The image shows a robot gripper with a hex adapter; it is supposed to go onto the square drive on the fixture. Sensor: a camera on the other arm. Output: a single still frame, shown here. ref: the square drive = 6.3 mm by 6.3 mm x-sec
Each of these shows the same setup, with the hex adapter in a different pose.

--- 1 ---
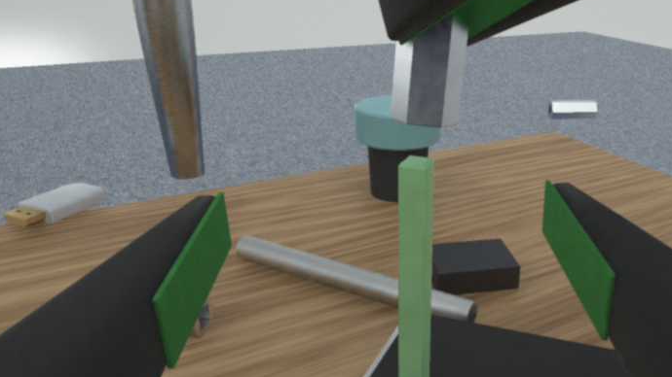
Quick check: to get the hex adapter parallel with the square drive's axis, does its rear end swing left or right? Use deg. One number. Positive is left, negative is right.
5
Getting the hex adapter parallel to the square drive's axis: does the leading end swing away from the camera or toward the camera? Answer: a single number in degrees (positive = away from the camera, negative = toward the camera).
6
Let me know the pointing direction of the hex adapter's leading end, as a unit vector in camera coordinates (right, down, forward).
[-0.11, 0.95, 0.30]
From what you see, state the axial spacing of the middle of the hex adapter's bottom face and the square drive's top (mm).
9 mm

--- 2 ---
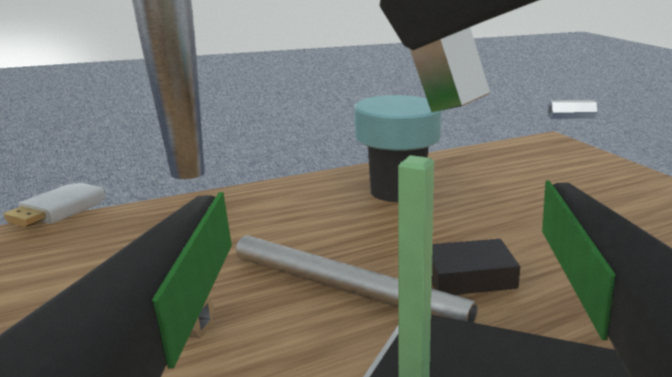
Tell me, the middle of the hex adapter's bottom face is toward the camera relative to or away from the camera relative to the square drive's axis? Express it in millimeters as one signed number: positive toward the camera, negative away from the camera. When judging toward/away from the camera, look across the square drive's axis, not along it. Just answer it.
3
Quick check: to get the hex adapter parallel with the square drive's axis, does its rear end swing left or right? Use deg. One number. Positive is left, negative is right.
-20
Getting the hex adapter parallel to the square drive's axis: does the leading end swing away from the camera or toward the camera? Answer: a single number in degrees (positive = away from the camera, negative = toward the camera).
5
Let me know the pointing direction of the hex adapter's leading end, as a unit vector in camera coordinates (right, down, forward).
[0.31, 0.89, 0.33]
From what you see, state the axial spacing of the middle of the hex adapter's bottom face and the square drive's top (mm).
14 mm

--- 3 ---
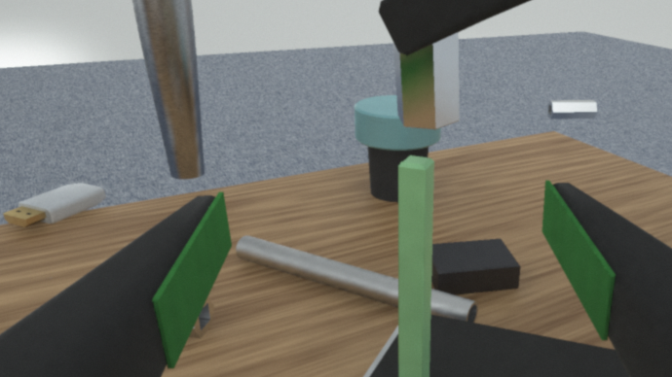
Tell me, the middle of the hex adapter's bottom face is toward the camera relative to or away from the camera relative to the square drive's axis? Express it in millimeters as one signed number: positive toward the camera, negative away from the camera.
-7
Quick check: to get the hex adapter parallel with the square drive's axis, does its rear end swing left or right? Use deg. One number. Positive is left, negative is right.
-3
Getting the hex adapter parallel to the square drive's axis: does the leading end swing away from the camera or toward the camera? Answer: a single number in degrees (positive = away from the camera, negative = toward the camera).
-5
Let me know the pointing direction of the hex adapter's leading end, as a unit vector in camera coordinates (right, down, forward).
[0.01, 0.87, 0.49]
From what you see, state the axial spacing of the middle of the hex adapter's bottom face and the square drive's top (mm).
7 mm

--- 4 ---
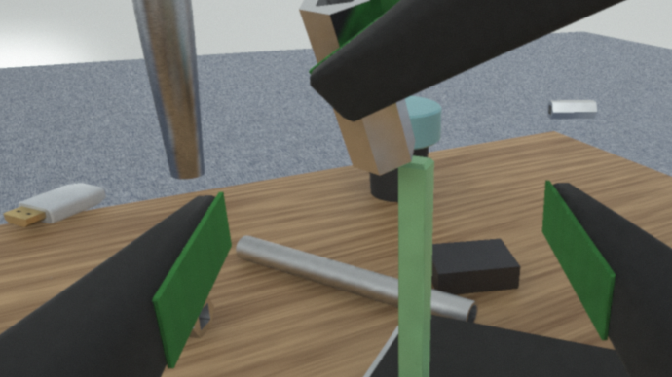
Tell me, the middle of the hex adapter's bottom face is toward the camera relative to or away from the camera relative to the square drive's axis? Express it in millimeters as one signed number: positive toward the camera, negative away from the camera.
4
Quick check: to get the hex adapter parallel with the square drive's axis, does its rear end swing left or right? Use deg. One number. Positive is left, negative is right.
-12
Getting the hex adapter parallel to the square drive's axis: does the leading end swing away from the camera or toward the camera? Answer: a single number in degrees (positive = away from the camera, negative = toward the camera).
-18
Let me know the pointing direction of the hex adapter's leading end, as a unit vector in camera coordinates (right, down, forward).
[0.15, 0.72, 0.68]
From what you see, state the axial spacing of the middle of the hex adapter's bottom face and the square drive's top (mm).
2 mm

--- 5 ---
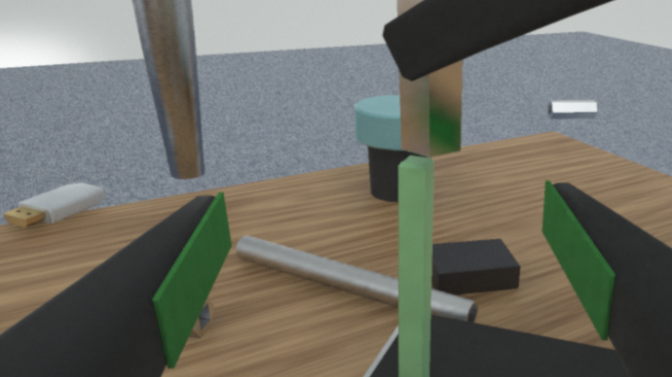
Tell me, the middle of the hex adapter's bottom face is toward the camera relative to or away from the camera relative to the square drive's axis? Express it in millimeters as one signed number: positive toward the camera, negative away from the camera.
1
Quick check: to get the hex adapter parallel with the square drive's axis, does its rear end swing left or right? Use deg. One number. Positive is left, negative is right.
-1
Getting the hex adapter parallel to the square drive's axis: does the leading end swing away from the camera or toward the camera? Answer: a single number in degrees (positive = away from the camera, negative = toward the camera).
-5
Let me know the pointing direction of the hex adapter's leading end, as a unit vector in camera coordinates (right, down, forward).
[-0.02, 0.87, 0.49]
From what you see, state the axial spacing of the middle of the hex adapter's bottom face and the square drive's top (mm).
4 mm

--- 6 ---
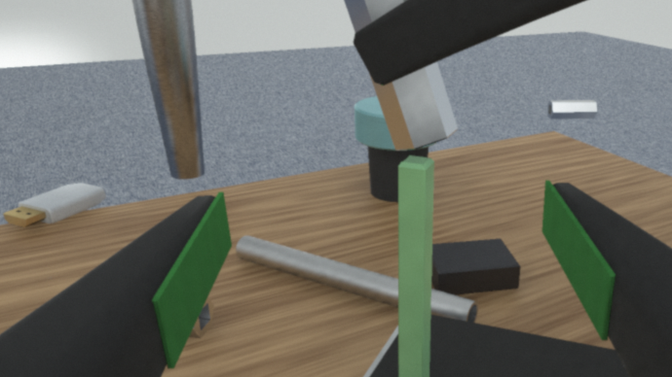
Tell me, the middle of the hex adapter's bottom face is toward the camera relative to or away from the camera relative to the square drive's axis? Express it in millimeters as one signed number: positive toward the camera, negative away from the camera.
-1
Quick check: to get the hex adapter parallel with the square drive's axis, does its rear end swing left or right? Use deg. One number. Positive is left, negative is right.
-19
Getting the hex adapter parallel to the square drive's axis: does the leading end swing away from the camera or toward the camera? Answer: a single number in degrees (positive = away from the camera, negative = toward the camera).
8
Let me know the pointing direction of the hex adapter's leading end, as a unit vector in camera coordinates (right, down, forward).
[0.29, 0.91, 0.29]
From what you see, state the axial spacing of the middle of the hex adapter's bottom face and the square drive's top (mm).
4 mm
